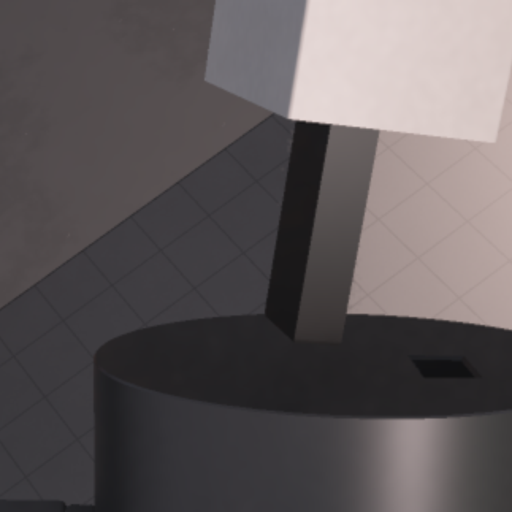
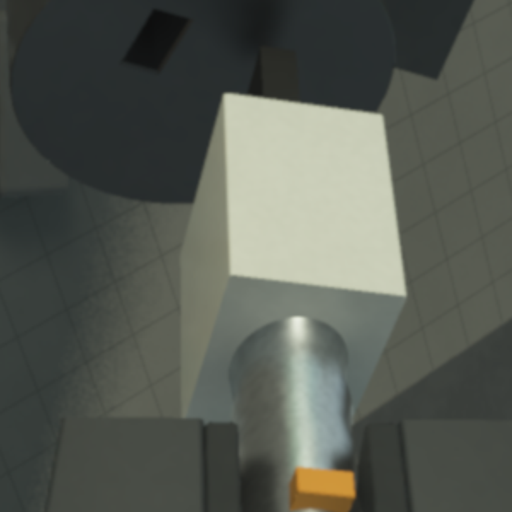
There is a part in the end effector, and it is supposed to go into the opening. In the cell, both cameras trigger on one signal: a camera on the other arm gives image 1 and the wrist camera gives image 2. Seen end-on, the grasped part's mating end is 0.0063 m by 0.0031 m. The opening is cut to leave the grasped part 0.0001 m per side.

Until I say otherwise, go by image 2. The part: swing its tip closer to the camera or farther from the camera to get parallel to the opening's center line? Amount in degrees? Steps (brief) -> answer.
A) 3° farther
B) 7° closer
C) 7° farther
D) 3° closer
Tip at (269, 75)
30 mm back along its center line: (286, 341)
If it were straight, that would be at (319, 367)
The difference has a component of 27.1 px closer to the camera
At about 7.17 px/mm, that's 27.1 / 7.17 = 3.8 mm
Its back end leans asin(3.8 / 30) = 7° that way, so its tip points farther from the camera
So: B

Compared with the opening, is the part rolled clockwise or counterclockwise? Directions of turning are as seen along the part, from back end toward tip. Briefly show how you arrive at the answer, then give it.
Across its tip, its midline runs from (252, 73) to (287, 78)
Matched to the opening, that would run from (253, 69) to (285, 81)
So it's rolled about 15° counterclockwise
So: counterclockwise

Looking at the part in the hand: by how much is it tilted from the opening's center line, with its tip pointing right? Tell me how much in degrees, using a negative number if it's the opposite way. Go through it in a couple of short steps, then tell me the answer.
Tip at (269, 75)
30 mm back along its center line: (286, 341)
If it were straight, that would be at (319, 367)
The difference has a component of 30.3 px left
At about 13.44 px/mm, that's 30.3 / 13.44 = 2.3 mm
Its back end leans asin(2.3 / 30) = 4° that way, so its tip points right
So: 4

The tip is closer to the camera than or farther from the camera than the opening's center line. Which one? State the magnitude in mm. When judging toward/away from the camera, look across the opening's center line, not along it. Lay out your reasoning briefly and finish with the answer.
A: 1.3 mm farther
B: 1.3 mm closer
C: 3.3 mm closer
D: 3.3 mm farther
Image 2: tip at (269, 75), opening at (156, 42)
Image 1: tip at (301, 330), opening at (444, 366)
Let g be the gap along the axis, d the offset away from image 2's camera, and s the offset to the right in image 2
s ≈ 9.2 mm
In image 2 it looks 3.9 mm out along the axis: 0.71 g + 0.7 d - 0.03 s = 3.9
In image 1 it looks 1.8 mm out along the axis: 0.98 g + 0.15 d - 0.14 s = 1.8
Solving: g = 2.6 mm, d = 3.3 mm
So: D
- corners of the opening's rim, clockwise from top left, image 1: (411, 356), (460, 356), (478, 377), (426, 376)
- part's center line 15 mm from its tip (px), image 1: (342, 91)
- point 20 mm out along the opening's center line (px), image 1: (462, 50)
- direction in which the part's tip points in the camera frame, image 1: [-0.14, 0.94, 0.31]
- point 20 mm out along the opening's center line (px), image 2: (178, 227)
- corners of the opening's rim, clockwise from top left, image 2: (154, 11), (190, 21), (157, 72), (122, 63)
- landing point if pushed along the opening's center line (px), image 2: (265, 53)
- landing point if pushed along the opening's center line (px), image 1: (299, 371)
